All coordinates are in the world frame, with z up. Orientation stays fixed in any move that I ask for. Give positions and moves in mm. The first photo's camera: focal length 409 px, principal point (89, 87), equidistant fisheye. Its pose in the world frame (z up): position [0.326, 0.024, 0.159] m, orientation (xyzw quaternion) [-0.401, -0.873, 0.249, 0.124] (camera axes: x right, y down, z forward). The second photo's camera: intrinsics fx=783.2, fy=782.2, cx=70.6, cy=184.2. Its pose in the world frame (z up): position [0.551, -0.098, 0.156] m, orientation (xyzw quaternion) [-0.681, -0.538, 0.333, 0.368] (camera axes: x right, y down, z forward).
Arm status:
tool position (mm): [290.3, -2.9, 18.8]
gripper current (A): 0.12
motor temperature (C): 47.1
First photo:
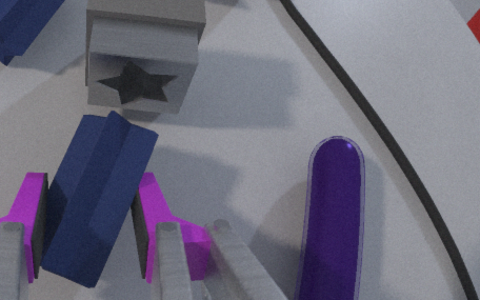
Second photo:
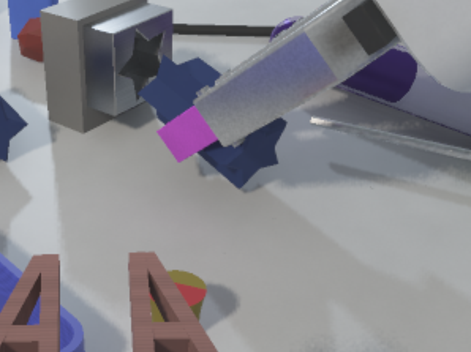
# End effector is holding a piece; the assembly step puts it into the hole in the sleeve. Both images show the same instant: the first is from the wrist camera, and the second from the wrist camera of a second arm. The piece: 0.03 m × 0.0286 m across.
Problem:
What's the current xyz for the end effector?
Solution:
[290.3, -2.9, 18.8]
